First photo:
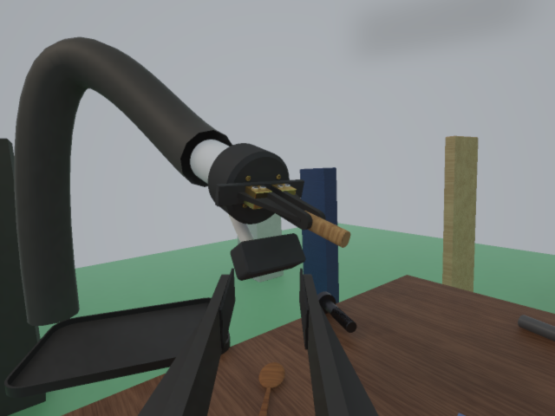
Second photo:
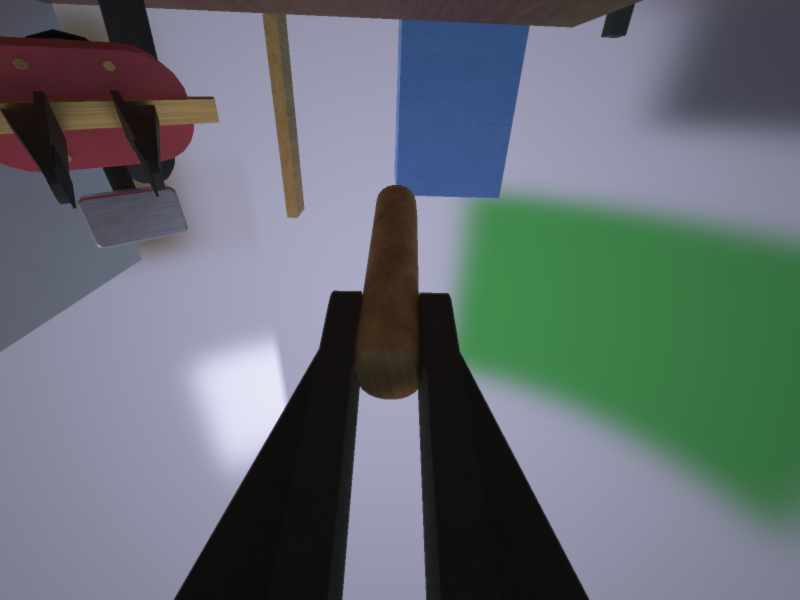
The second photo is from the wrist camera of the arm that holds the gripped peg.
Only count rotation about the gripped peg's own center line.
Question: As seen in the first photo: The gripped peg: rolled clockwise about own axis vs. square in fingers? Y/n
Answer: yes
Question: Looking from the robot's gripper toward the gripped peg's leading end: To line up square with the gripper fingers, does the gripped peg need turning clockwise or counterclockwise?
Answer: clockwise
